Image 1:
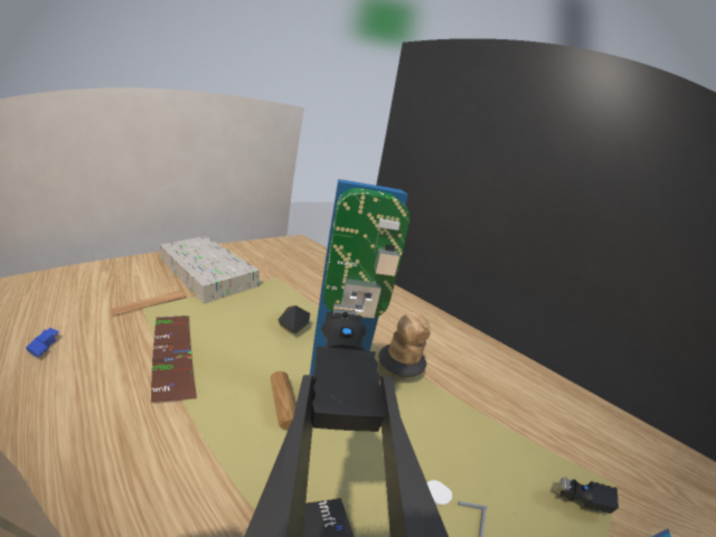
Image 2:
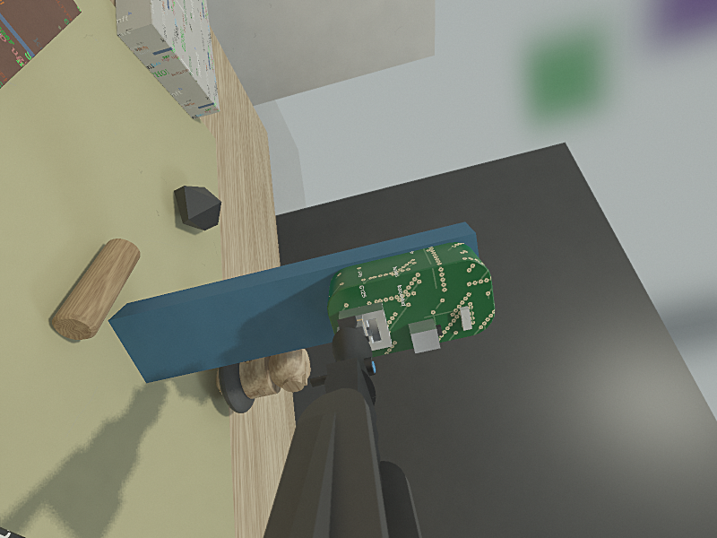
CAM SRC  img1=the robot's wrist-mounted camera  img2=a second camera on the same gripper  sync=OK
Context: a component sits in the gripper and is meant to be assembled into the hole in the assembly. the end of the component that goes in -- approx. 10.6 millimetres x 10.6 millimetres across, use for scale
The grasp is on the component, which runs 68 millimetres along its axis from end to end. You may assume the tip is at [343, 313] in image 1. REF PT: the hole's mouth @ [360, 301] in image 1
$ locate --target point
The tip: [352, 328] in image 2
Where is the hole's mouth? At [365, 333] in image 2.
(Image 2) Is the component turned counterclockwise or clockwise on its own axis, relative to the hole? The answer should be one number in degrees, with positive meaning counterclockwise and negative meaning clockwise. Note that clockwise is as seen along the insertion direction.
+1
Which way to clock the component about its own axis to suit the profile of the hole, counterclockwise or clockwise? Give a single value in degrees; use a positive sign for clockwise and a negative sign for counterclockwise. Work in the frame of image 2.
+1
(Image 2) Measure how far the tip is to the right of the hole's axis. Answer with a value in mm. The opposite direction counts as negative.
-5
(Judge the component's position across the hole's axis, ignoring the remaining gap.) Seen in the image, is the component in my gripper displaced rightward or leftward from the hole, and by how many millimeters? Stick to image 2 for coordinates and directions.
Leftward, 5 mm
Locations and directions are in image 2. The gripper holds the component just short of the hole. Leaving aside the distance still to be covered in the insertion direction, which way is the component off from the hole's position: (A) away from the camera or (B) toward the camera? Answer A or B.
B
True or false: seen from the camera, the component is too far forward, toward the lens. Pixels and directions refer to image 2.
True
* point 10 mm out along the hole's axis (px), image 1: [362, 311]
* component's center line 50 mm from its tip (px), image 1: [346, 384]
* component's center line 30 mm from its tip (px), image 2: [352, 381]
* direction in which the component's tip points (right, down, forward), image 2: [-0.02, -0.41, 0.91]
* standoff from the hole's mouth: 8 mm
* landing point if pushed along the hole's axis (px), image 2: [352, 317]
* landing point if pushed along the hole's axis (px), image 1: [342, 305]
